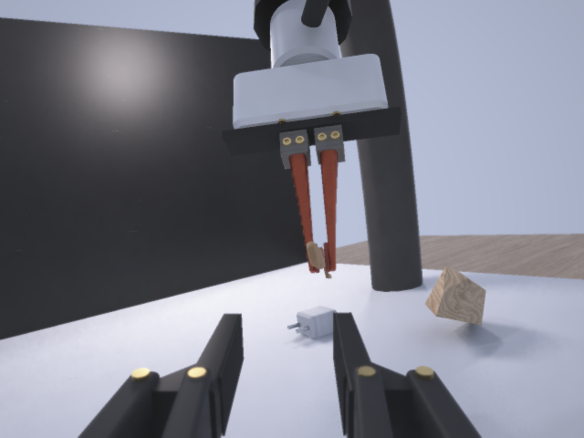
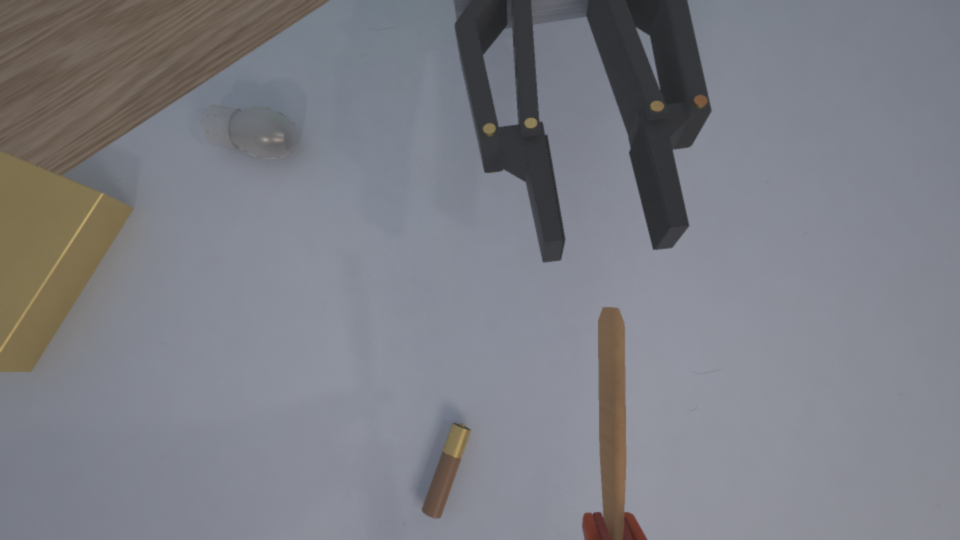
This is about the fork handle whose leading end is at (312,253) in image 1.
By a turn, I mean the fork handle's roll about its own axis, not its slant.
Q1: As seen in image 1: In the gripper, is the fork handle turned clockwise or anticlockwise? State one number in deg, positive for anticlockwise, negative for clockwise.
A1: 7.7
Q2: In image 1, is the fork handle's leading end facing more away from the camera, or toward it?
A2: Toward
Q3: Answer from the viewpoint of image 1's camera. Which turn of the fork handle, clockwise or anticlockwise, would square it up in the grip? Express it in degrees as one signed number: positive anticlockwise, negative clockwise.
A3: -7.7
